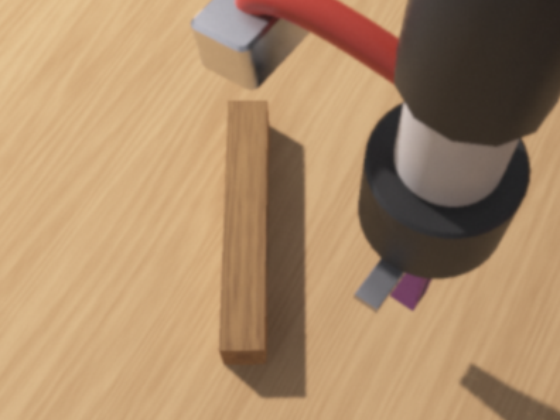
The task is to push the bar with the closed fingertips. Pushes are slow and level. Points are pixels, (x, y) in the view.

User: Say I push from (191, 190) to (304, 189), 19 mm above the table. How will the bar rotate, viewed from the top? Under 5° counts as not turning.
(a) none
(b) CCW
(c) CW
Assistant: c
